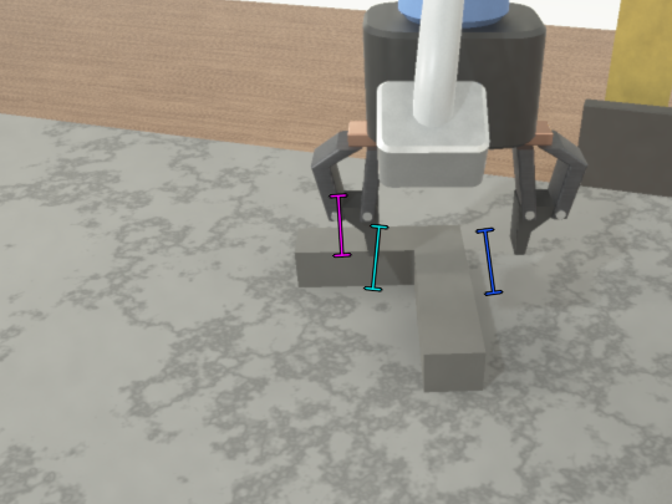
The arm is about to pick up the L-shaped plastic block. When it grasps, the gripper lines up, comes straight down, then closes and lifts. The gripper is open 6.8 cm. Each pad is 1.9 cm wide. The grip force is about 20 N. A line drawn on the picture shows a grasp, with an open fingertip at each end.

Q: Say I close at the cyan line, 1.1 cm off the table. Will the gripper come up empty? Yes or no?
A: No
